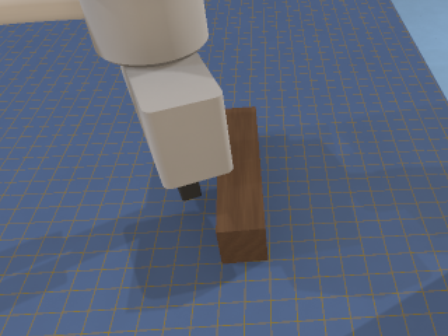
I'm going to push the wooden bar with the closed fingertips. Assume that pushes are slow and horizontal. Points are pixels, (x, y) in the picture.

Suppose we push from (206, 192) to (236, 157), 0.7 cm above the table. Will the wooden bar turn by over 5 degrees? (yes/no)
yes
